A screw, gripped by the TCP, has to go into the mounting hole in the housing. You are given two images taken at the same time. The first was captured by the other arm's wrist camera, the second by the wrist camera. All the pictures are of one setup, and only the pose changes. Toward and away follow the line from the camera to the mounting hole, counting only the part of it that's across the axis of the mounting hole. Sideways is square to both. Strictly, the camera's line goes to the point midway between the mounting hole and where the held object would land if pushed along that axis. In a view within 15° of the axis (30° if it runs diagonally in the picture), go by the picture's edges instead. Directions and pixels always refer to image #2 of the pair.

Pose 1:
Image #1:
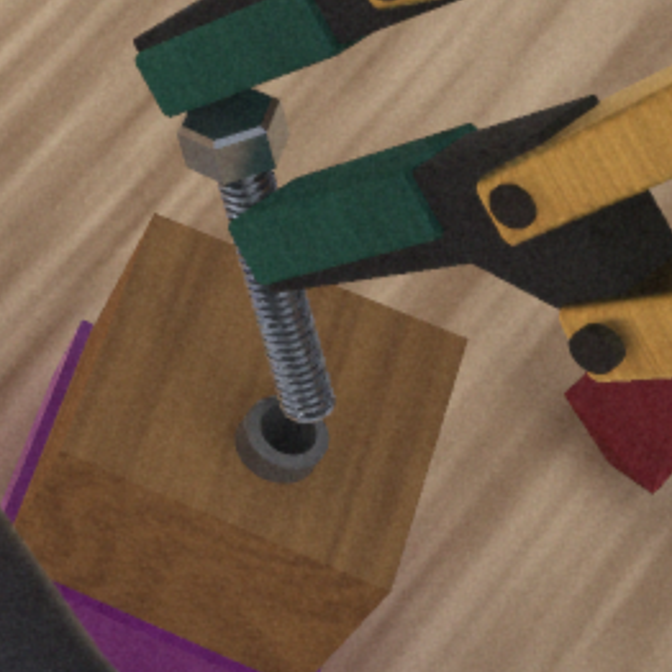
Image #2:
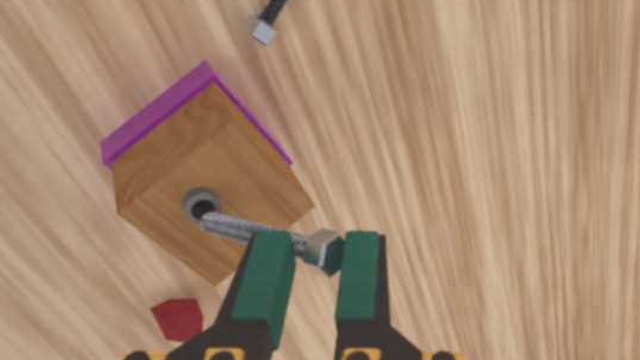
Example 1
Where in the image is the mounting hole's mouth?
(203, 210)
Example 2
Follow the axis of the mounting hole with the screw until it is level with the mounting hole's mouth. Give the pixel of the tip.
(208, 219)
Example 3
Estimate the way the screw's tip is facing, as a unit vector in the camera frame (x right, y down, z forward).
[-0.84, -0.18, 0.51]
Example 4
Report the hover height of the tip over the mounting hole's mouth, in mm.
1.6

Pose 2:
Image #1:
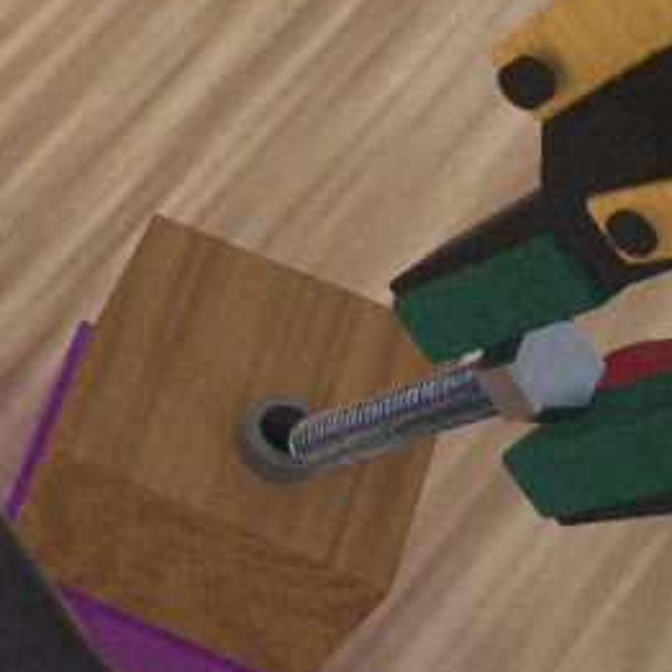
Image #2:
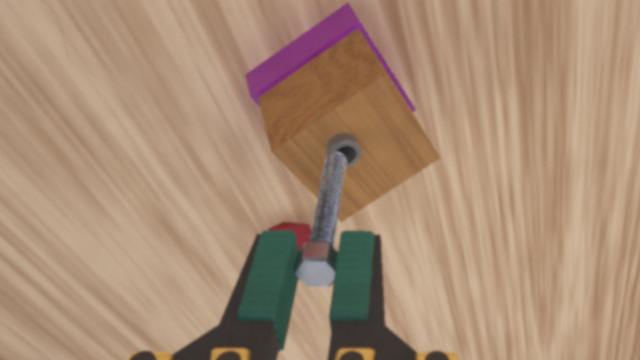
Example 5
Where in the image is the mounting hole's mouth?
(345, 155)
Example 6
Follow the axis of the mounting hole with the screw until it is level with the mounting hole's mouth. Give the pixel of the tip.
(334, 154)
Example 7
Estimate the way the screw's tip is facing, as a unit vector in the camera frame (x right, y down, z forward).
[-0.01, -0.68, 0.73]
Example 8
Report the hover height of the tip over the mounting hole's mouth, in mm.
2.6

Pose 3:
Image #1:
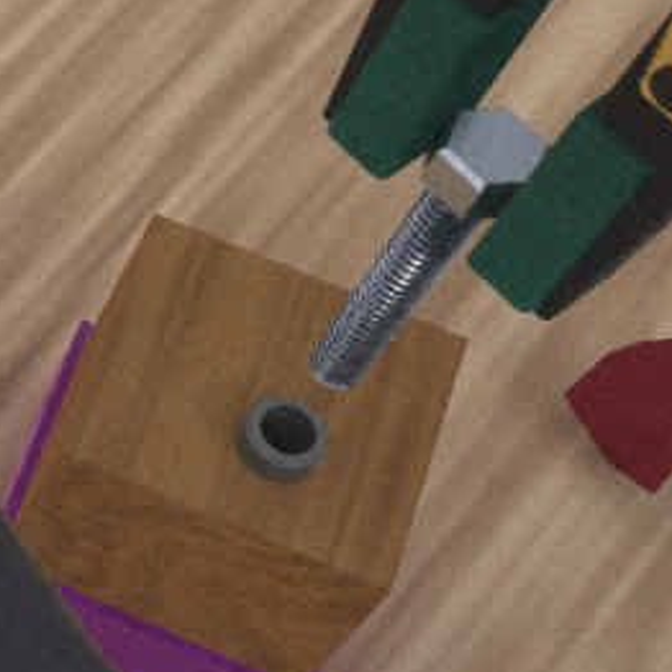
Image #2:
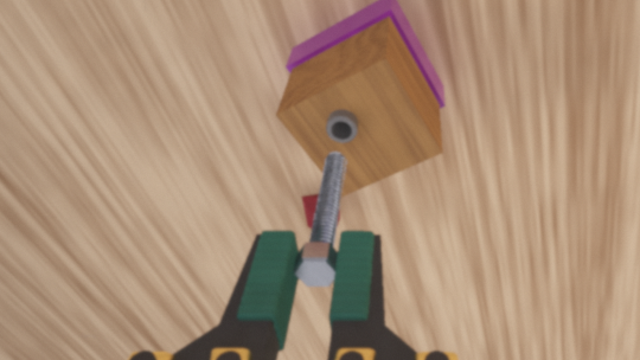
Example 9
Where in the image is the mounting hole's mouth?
(341, 130)
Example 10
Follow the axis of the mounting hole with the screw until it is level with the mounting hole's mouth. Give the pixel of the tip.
(341, 130)
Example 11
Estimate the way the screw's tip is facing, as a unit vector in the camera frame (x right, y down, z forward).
[-0.01, -0.68, 0.73]
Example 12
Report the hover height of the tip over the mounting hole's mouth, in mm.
15.1

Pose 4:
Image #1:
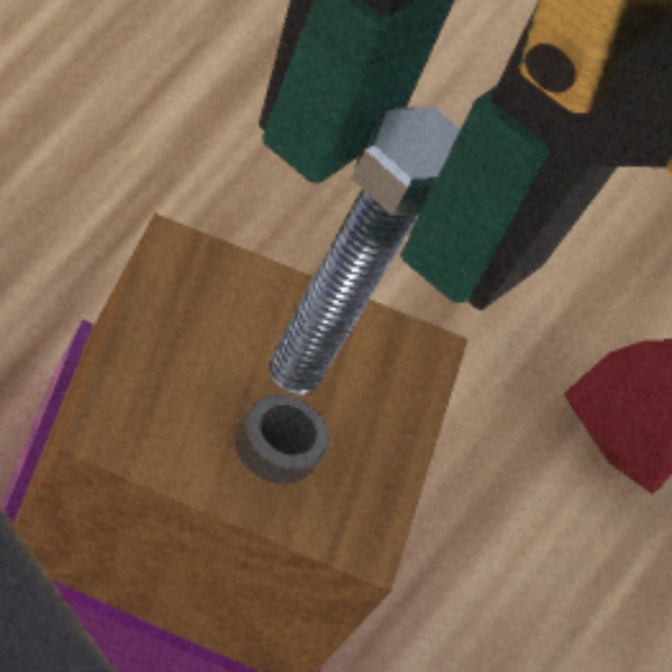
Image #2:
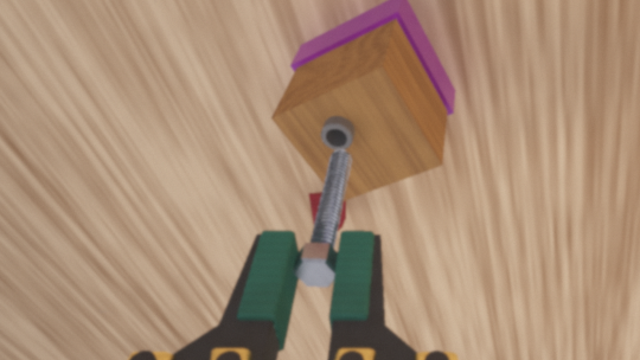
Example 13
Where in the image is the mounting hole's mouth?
(336, 138)
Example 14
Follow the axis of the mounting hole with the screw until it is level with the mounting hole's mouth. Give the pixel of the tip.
(347, 138)
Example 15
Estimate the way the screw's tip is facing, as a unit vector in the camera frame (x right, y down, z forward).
[0.03, -0.70, 0.71]
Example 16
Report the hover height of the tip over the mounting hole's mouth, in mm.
8.8

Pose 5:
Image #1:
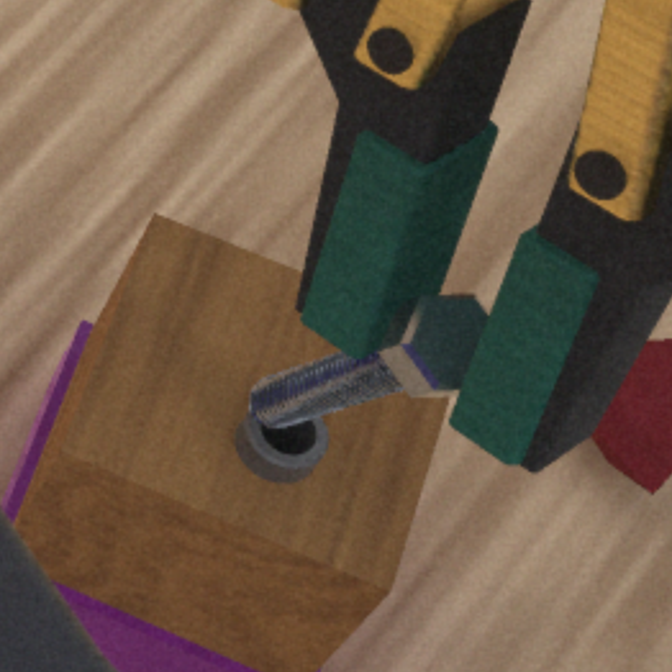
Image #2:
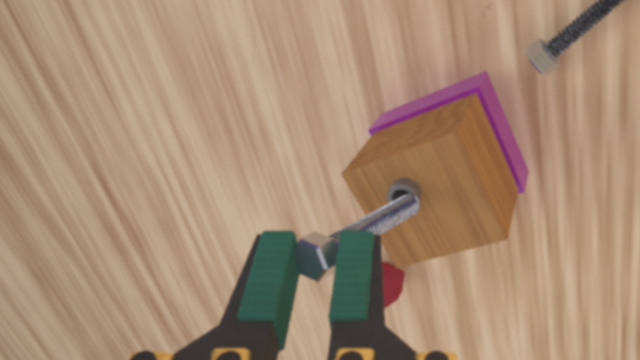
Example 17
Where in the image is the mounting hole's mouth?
(402, 199)
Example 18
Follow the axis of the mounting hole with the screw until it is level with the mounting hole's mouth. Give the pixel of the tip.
(413, 201)
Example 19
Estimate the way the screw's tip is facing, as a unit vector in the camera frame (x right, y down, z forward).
[0.52, -0.34, 0.79]
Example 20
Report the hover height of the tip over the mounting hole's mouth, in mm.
1.3
